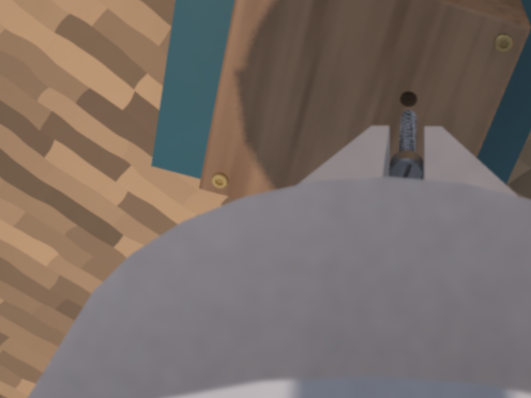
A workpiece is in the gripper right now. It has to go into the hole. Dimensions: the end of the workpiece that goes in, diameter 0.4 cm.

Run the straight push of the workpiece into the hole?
Yes. It's lined up and straight, so slide it straight in.
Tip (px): (408, 116)
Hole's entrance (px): (408, 99)
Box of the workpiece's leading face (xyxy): [401, 109, 416, 123]
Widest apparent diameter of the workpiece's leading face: 15 px
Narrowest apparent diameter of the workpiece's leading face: 14 px
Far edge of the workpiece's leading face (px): (408, 123)
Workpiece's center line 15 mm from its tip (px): (407, 145)
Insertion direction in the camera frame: [0.01, -0.51, 0.86]
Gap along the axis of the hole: 0.0101 m
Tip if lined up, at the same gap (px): (407, 116)
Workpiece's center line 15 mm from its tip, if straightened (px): (407, 145)
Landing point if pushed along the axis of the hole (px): (409, 99)
